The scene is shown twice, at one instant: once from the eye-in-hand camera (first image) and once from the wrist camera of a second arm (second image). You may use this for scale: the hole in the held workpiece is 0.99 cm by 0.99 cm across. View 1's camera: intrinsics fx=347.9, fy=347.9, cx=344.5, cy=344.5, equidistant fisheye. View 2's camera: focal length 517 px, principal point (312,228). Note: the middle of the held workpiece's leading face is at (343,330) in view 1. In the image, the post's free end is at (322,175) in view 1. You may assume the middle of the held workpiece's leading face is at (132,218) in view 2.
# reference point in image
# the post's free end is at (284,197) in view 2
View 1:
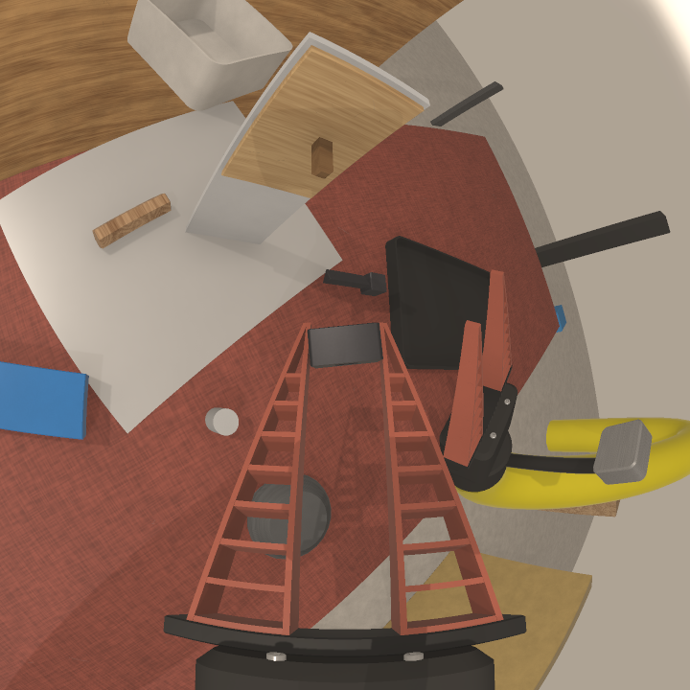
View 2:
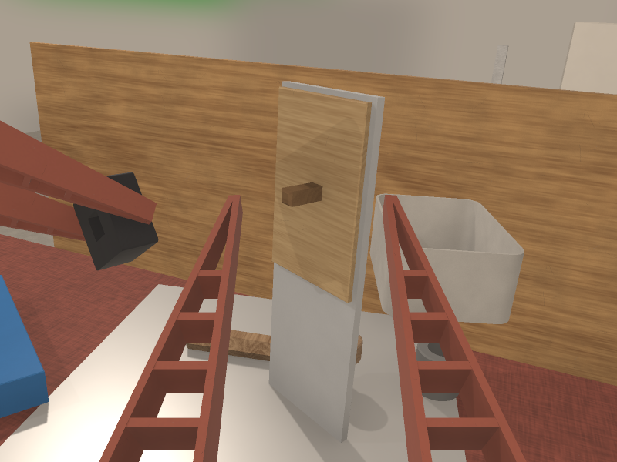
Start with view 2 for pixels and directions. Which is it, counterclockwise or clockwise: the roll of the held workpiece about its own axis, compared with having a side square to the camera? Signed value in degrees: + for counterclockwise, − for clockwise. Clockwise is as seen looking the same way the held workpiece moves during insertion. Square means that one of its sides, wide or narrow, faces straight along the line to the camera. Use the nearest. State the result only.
14.5
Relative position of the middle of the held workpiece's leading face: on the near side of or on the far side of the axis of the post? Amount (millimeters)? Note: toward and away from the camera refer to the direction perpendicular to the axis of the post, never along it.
6.2 mm to the near side
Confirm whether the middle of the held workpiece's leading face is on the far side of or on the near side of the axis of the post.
Near side
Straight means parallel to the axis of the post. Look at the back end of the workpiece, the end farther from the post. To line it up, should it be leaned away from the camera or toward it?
Away
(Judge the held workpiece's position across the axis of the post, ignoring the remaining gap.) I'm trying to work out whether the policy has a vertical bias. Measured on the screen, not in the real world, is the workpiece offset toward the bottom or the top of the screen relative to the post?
Top
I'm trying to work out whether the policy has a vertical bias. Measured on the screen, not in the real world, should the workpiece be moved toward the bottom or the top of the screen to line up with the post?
Bottom
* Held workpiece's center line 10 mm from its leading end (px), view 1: (345,353)
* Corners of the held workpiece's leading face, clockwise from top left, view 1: (306,329), (379,321), (373,331), (313,337)
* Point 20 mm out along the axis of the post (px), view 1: (323,207)
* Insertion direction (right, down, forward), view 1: [-0.05, -0.99, 0.13]
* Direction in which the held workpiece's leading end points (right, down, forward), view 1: [-0.10, -0.99, 0.10]
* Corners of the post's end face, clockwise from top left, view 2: (281,191), (288,194), (287,203), (281,201)
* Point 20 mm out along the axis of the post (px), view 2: (252,204)
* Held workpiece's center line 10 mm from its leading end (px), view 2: (107,223)
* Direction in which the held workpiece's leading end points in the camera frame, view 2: [0.69, -0.21, 0.69]
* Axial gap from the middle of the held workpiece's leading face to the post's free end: 82.1 mm
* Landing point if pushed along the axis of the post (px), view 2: (290,188)
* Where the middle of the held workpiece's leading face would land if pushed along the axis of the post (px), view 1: (335,172)
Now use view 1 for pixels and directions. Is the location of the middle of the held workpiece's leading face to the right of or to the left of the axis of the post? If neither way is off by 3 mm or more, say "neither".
Right
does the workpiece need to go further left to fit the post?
yes
